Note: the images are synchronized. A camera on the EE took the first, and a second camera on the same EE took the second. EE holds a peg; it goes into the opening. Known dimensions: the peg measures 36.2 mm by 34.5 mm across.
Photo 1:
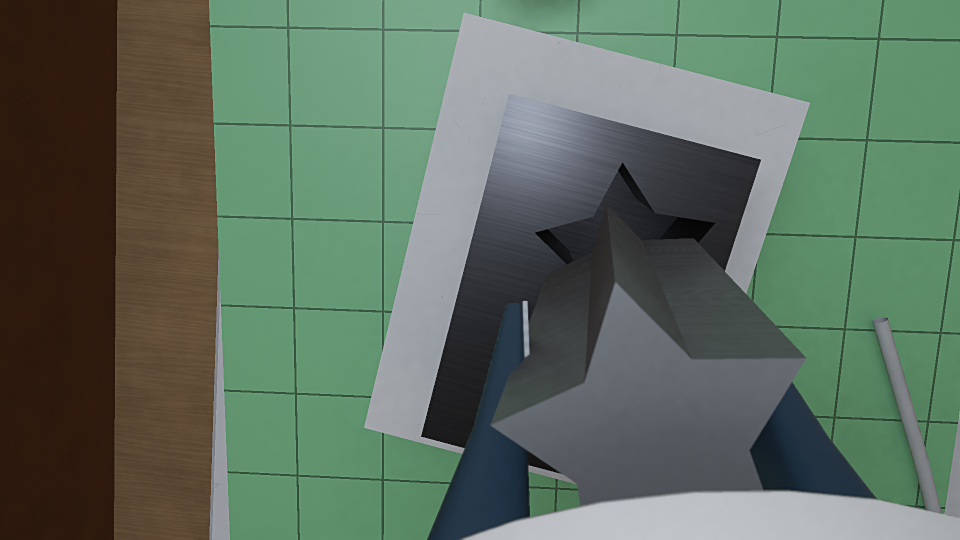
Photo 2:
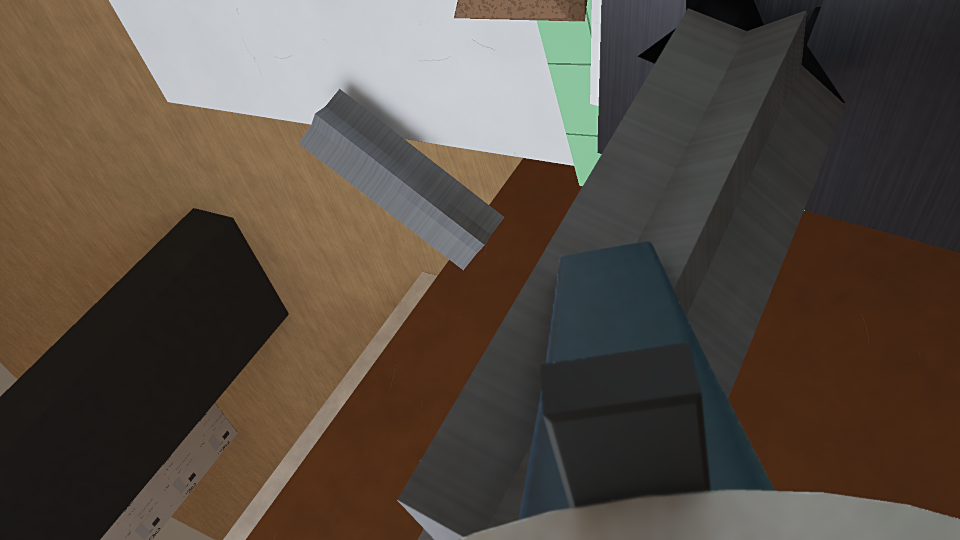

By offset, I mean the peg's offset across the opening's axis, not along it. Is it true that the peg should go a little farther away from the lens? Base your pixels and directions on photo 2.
Yes
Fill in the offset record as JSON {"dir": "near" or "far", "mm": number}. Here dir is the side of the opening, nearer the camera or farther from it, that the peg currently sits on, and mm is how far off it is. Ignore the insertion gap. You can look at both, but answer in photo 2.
{"dir": "near", "mm": 1}
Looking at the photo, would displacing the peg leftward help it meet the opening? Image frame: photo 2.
Yes
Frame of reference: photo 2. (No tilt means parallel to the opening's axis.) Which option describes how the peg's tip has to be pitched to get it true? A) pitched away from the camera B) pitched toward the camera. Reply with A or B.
A
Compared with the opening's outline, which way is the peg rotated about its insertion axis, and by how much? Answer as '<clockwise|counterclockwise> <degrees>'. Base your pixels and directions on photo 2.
counterclockwise 12
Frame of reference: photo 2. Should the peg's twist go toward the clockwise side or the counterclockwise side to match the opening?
clockwise
